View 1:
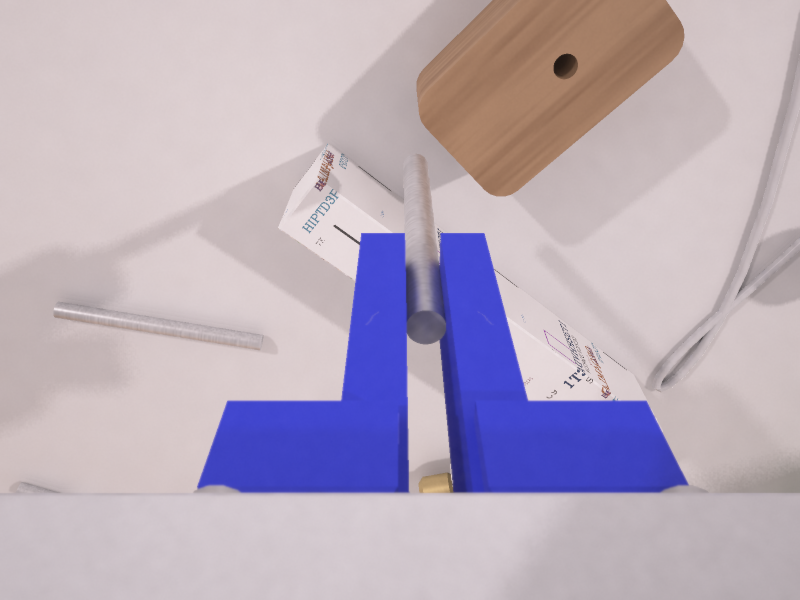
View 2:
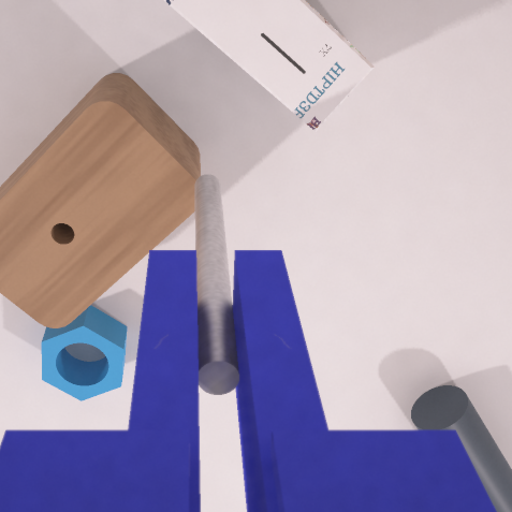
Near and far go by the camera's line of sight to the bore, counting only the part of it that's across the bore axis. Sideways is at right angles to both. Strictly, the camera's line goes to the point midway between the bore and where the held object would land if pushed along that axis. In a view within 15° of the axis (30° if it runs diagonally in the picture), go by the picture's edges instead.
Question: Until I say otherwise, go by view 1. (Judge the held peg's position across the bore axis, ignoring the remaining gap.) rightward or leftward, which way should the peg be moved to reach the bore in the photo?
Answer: rightward
